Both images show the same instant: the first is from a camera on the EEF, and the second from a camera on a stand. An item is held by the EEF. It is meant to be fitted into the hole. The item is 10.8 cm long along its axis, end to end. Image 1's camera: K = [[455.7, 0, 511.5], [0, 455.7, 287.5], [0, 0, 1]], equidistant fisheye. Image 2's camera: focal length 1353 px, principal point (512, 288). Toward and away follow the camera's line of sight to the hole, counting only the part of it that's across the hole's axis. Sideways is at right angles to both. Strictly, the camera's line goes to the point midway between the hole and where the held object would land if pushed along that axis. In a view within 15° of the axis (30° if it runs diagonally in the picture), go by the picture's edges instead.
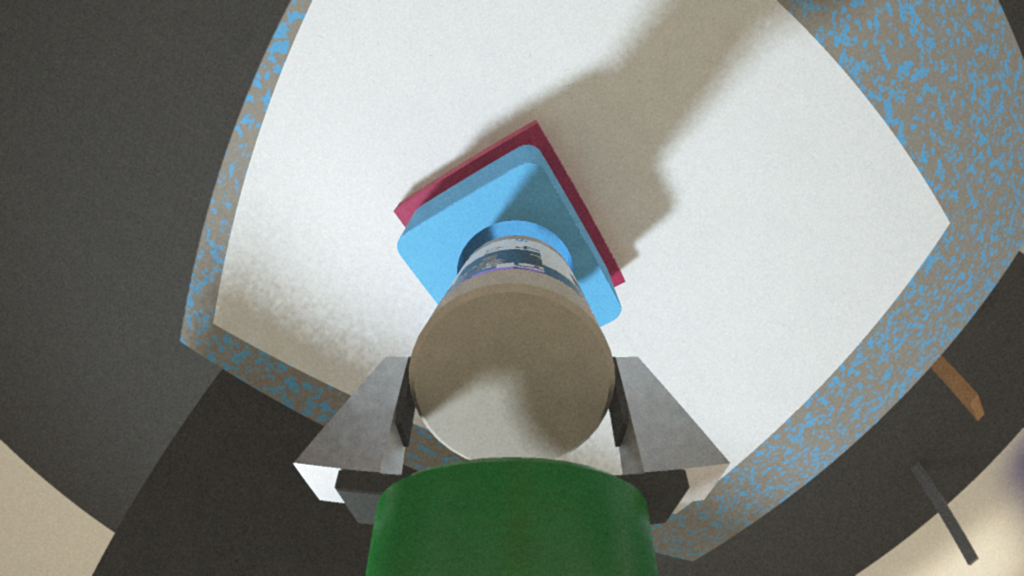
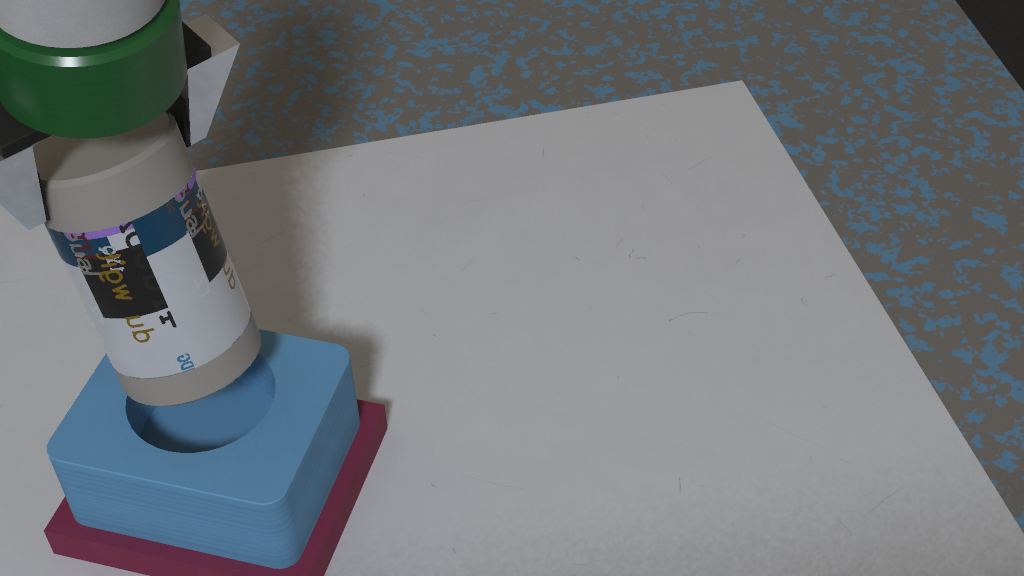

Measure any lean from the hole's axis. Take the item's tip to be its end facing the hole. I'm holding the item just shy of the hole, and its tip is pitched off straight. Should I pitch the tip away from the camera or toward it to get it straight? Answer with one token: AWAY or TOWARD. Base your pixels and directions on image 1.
TOWARD
